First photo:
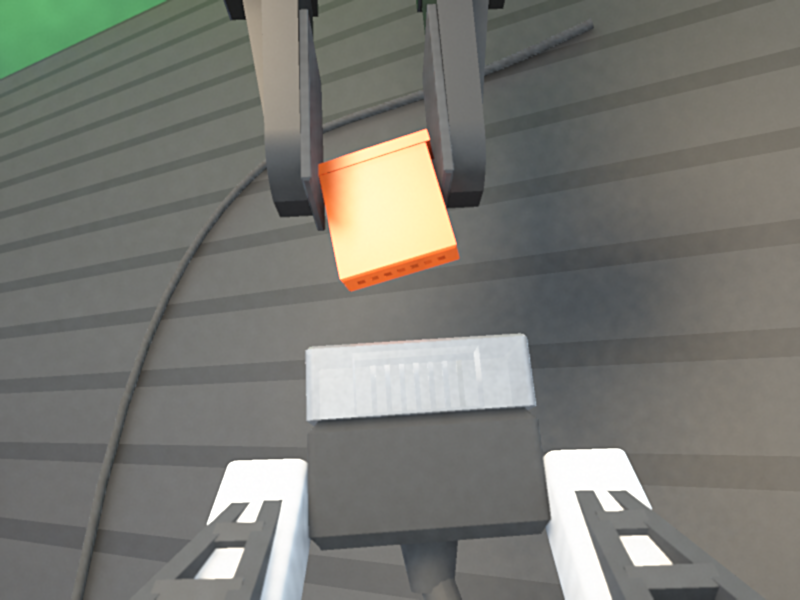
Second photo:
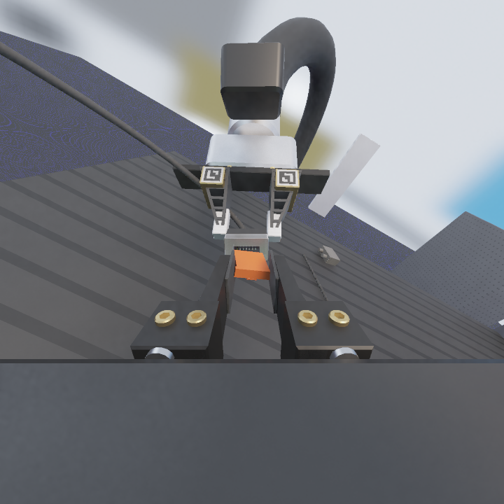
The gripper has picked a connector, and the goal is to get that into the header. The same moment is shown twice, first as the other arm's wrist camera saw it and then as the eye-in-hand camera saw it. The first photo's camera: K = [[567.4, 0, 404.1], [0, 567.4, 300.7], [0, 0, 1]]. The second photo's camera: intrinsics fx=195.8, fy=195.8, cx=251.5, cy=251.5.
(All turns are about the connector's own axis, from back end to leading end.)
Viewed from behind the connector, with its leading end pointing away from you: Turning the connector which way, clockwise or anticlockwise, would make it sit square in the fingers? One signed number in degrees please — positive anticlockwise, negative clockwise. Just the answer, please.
12.2

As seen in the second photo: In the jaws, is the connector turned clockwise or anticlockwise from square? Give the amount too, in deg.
clockwise, 12.2°

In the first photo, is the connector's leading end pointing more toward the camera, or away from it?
toward

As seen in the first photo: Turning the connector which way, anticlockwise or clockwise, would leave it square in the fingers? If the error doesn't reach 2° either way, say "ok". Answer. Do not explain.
clockwise

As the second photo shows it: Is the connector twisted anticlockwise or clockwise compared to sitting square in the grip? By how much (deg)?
clockwise, 12.2°
